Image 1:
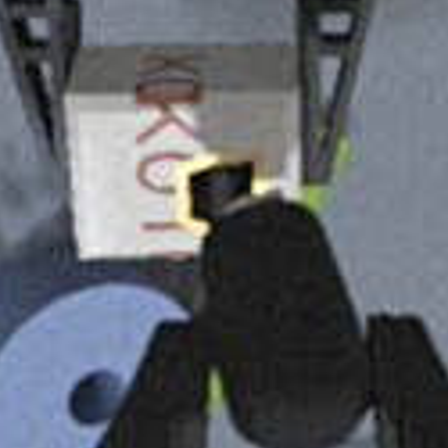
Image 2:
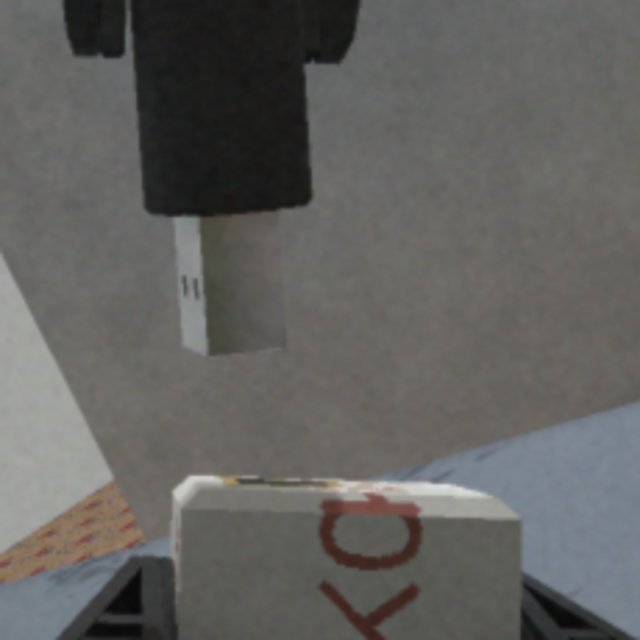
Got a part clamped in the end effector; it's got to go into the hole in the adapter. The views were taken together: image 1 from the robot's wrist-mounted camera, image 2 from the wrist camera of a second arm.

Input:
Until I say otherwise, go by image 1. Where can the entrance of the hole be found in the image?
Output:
[221, 195]
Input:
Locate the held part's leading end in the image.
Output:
[258, 227]
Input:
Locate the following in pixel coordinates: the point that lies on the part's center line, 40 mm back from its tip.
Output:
[300, 393]
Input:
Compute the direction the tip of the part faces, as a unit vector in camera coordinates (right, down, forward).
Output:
[-0.12, -0.26, 0.96]
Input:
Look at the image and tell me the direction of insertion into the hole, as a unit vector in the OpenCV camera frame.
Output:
[-0.02, -0.41, 0.91]
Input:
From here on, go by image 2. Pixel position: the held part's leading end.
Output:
[236, 349]
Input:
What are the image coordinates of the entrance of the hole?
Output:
[282, 483]
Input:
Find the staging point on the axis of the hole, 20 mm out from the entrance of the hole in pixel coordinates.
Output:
[287, 252]
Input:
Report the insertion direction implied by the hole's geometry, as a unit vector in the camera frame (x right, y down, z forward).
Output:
[-0.03, 1.00, -0.08]
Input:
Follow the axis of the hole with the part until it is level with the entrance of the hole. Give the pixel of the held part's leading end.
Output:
[232, 482]
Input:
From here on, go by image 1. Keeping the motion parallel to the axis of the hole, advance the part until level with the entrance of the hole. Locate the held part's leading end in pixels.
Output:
[259, 179]
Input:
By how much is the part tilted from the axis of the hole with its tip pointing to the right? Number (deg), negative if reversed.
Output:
-5
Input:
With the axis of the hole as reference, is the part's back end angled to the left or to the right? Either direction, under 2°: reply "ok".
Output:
Right
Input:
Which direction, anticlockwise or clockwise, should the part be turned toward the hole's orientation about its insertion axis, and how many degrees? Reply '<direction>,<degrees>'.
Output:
clockwise,13
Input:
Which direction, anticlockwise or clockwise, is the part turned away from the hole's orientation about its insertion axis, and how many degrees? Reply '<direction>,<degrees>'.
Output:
anticlockwise,13
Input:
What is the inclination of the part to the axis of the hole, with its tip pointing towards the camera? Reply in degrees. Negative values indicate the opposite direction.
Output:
-10
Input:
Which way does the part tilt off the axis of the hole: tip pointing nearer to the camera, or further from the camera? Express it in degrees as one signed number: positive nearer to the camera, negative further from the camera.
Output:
-10
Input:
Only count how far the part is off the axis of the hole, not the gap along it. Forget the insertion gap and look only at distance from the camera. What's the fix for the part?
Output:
Move it away from the camera.
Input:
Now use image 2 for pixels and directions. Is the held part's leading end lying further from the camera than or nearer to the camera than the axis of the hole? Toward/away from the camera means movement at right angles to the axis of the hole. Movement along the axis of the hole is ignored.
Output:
Nearer
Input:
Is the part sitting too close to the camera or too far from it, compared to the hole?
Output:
Too close
